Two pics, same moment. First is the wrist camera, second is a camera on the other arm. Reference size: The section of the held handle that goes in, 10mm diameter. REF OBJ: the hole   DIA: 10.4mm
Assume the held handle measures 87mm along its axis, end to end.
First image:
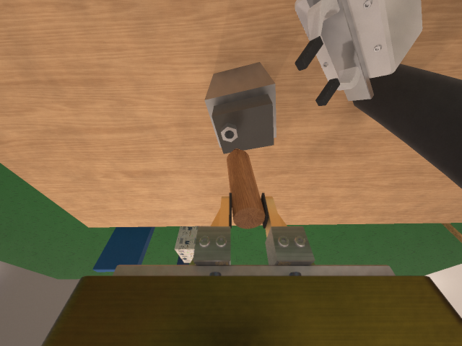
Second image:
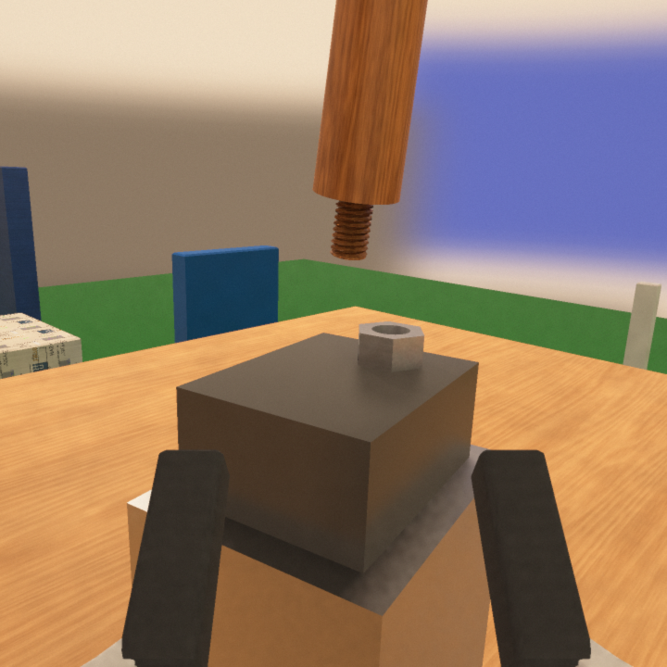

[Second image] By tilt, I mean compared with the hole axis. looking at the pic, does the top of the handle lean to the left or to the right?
right

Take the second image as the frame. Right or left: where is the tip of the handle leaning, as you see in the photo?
left

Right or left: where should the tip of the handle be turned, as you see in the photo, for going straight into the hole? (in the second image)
right

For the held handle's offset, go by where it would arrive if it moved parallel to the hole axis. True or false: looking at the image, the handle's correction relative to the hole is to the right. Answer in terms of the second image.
True

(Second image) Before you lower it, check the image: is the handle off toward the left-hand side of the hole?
Yes

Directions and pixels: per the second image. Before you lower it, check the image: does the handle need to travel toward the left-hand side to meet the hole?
No

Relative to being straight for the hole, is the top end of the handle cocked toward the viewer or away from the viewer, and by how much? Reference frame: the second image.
Toward the viewer, 8.8°

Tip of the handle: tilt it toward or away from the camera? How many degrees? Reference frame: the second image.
Toward, 8.8°
